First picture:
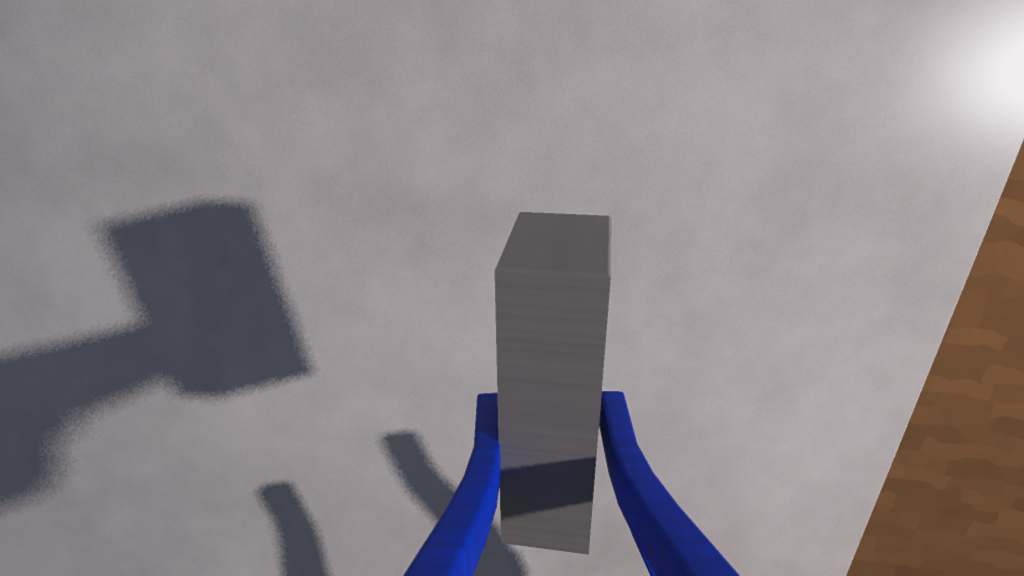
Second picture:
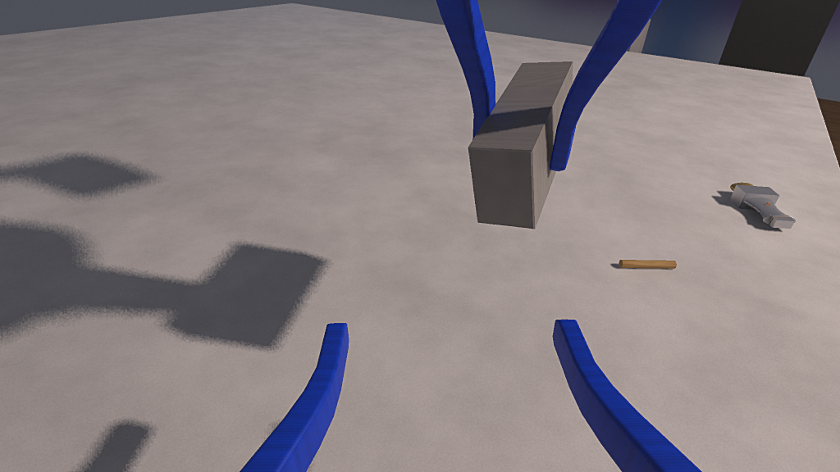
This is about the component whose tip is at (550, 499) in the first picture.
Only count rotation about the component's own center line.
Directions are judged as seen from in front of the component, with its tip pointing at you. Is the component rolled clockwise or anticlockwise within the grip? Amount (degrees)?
anticlockwise, 9°
